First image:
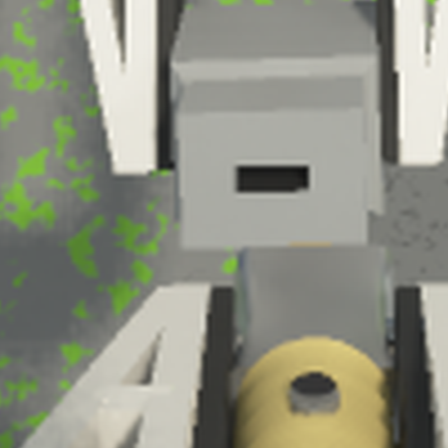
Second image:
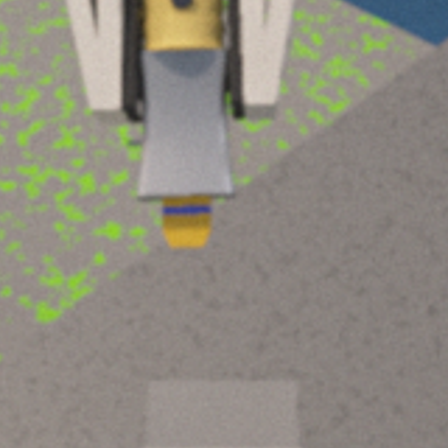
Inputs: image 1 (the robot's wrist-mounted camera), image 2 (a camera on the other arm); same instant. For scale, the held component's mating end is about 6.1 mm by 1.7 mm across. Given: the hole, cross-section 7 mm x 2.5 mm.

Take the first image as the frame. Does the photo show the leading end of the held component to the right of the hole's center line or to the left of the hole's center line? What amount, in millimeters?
4.3 mm right
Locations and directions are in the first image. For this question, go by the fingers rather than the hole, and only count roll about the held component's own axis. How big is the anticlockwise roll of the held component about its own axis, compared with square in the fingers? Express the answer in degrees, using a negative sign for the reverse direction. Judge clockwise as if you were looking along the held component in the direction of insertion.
0.0
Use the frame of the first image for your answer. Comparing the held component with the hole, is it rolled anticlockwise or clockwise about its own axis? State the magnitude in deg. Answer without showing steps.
2.2 degrees clockwise
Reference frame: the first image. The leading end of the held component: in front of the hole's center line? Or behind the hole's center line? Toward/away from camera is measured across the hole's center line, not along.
In front
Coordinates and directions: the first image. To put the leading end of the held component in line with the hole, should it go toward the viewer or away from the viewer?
Away
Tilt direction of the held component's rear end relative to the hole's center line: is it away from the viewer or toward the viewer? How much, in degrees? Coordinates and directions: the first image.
2.2 degrees toward
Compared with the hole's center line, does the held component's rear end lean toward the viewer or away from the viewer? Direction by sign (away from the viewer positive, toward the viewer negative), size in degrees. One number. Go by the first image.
-2.2
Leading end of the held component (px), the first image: [314, 250]
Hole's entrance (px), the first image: [272, 179]
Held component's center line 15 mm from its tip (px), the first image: [314, 343]
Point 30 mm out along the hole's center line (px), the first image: [253, 362]
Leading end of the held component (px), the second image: [187, 247]
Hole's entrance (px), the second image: [222, 381]
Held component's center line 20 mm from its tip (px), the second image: [185, 90]
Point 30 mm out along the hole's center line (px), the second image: [222, 135]
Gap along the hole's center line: 15.6 mm
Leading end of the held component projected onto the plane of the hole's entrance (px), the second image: [185, 381]
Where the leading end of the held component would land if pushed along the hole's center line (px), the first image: [319, 165]
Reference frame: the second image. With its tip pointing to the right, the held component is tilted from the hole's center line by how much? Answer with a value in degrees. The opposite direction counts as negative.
1.5
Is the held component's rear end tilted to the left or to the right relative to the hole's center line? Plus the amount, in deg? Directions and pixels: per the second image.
1.5 degrees left
